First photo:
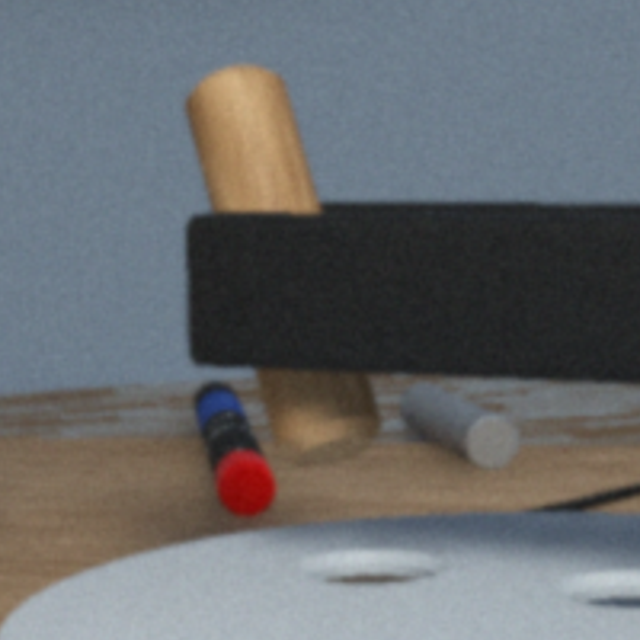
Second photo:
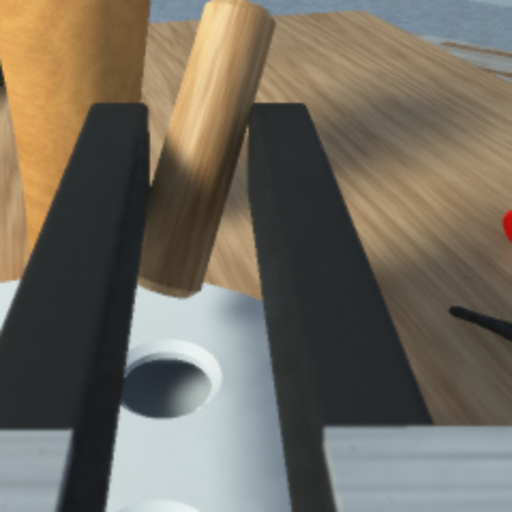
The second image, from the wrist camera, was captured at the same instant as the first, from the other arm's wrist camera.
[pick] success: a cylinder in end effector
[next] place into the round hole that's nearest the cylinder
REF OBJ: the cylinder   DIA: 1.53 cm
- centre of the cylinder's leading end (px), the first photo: (333, 452)
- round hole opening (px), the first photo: (371, 566)
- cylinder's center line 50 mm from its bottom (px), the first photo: (246, 137)
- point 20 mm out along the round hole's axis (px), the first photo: (369, 423)
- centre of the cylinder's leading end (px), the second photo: (160, 289)
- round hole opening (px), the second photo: (165, 376)
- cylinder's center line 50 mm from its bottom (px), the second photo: (231, 46)
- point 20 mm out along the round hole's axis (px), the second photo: (164, 285)
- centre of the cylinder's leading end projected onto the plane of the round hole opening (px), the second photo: (161, 358)
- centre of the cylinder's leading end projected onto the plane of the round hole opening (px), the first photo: (335, 564)

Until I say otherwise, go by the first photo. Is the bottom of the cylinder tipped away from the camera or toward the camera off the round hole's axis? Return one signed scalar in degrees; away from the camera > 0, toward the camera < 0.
-27

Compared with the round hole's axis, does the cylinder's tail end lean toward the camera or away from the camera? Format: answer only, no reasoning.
away

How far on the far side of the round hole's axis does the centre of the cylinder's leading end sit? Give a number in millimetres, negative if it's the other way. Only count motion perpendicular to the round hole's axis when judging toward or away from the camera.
1

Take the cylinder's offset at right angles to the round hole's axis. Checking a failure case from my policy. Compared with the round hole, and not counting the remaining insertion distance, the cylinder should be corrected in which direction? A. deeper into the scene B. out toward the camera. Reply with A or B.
B

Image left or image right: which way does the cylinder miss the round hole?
Image left

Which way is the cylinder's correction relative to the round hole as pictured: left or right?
Right

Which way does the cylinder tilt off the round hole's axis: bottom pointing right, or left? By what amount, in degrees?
right, 14°

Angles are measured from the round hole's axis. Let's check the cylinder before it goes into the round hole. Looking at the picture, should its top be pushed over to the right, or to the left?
Right
